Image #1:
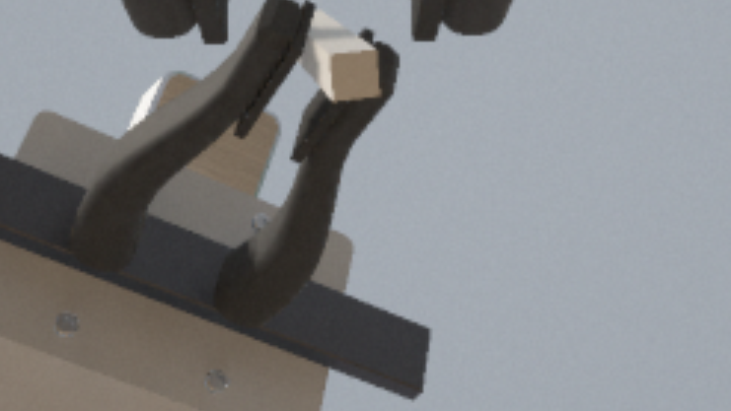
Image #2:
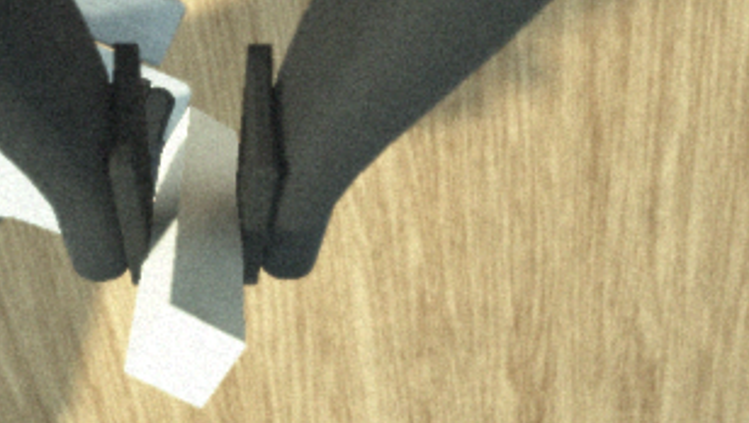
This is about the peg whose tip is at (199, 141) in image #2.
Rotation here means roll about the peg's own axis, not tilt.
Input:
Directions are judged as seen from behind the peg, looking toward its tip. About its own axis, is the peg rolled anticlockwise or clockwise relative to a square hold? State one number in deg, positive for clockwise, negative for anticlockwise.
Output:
30.7

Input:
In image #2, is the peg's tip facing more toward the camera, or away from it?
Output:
away

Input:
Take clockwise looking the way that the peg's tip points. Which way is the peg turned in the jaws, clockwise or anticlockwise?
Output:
clockwise
